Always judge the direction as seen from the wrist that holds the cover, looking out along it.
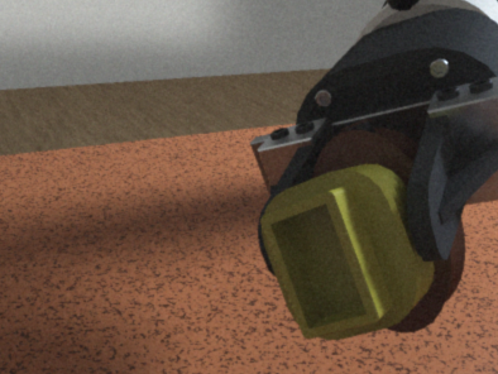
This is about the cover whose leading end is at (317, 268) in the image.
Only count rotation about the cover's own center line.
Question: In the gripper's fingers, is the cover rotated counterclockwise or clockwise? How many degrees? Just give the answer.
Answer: Clockwise, 10°
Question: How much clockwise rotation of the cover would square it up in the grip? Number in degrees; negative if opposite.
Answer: -10
